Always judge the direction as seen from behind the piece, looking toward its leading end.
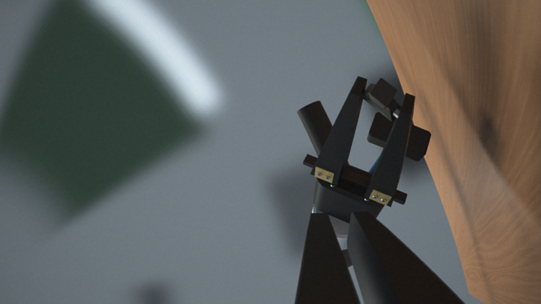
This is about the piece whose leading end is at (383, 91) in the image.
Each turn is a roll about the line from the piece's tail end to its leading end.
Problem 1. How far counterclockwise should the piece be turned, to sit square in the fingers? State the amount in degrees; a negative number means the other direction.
-19
